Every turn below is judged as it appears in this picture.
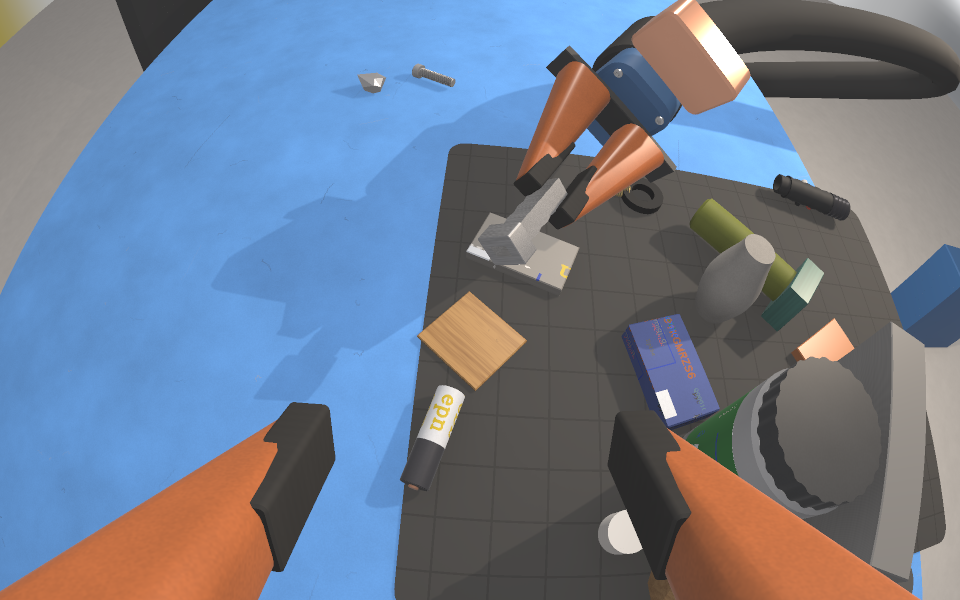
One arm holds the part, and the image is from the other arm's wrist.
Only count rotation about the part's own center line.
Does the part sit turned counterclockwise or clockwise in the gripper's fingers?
Clockwise
